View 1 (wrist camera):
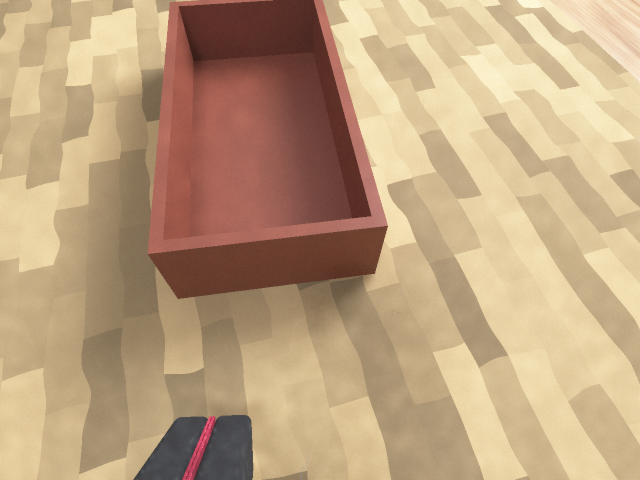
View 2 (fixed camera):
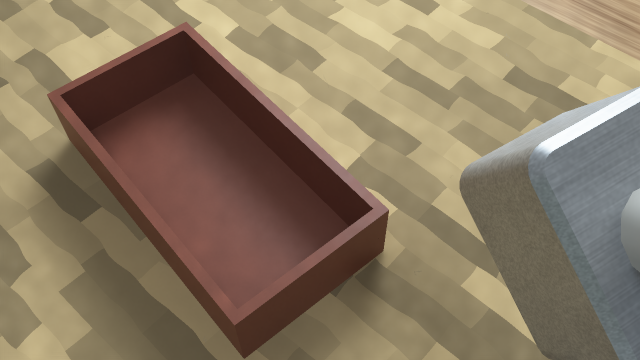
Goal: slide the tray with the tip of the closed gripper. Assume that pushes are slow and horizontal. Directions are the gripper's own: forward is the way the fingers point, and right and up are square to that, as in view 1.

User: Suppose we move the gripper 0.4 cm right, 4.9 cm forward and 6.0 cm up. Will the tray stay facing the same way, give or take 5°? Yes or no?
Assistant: Yes

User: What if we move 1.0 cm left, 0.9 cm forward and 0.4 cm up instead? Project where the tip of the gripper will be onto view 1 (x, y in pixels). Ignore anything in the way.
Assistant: [183, 415]

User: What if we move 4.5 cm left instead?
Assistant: [34, 453]

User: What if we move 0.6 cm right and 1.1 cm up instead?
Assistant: [235, 404]
